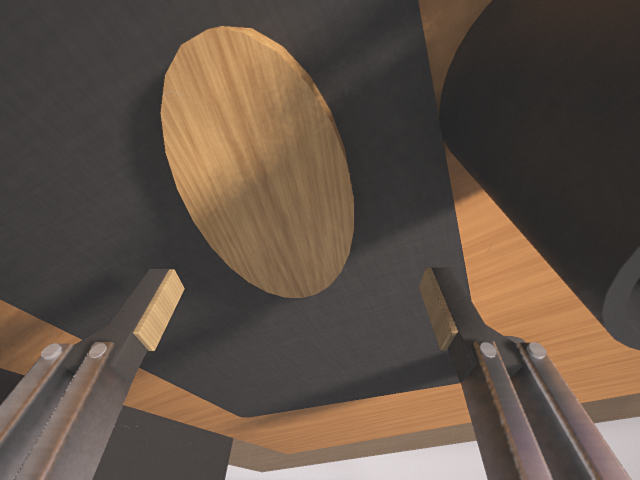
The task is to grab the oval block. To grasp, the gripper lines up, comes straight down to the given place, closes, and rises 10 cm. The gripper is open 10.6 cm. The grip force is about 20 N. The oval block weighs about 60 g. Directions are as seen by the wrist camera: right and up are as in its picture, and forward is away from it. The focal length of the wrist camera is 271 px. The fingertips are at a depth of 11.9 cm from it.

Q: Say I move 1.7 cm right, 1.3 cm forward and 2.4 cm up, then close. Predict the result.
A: A finger hits the oval block on the way in.
